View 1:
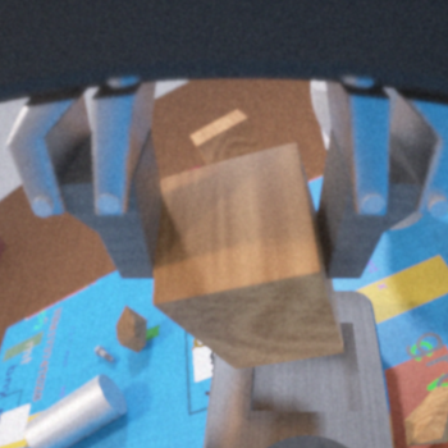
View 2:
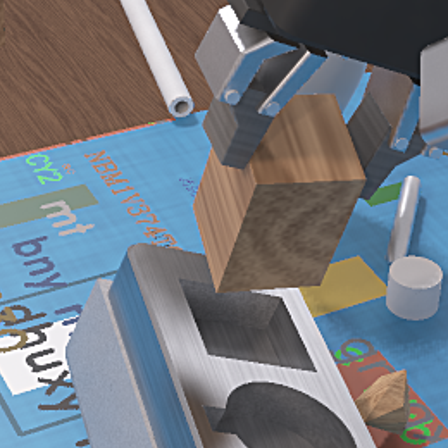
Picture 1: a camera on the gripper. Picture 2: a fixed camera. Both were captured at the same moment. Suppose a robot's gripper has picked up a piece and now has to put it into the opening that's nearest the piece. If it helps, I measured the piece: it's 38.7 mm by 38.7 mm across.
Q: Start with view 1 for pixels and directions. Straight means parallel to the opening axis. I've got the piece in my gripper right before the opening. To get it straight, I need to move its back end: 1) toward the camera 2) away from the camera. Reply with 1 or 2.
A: 2

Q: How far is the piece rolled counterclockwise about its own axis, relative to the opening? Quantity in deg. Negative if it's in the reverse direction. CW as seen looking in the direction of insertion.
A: +4

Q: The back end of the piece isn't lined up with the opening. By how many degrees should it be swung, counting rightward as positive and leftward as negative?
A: +13°

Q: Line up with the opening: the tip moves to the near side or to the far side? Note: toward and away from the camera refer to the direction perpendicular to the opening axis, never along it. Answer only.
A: near side
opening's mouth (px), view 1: [306, 363]
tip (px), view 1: [283, 310]
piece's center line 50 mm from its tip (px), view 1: [239, 236]
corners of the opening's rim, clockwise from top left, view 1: [255, 321], [352, 322], [363, 411], [250, 410]
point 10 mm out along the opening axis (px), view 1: [308, 350]
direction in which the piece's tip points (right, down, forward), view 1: [0.31, 0.41, 0.86]
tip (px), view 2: [255, 246]
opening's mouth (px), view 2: [246, 324]
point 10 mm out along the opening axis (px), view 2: [257, 303]
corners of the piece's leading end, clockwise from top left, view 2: [192, 206], [292, 201], [319, 286], [216, 293]
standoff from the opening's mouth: 32.5 mm
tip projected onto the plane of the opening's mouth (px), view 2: [220, 316]
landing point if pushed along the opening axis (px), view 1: [281, 359]
